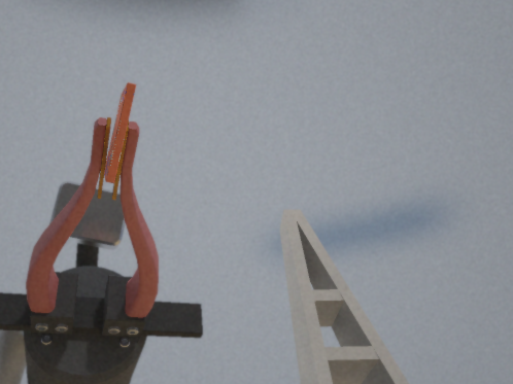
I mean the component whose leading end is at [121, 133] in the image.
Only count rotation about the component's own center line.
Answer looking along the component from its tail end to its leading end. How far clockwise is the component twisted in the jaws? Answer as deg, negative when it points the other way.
-6

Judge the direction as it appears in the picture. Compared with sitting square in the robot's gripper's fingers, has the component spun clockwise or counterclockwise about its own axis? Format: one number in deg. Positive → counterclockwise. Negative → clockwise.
-6
